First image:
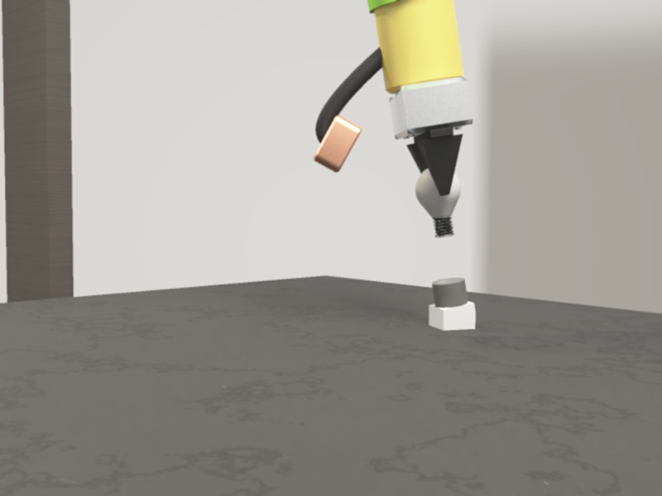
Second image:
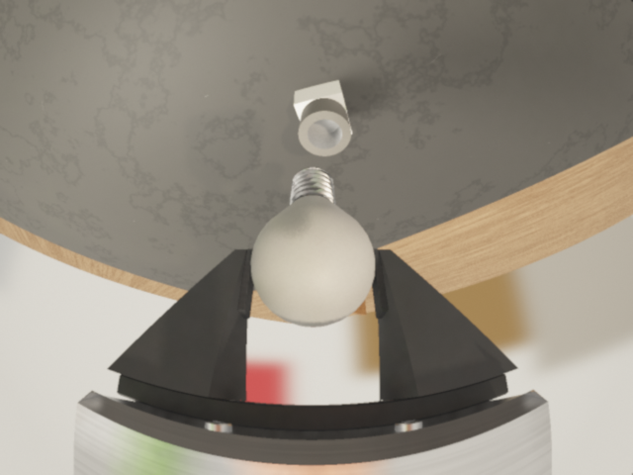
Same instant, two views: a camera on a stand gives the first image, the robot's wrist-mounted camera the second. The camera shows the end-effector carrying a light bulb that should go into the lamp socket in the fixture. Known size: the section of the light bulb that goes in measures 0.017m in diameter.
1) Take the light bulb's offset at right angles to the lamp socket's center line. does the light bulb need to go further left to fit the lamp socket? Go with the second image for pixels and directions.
no
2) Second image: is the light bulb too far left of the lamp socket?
yes
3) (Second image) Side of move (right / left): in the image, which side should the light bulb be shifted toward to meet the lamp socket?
Right
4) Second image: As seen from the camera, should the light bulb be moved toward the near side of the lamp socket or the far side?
near
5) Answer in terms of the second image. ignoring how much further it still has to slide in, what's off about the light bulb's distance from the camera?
it's too far
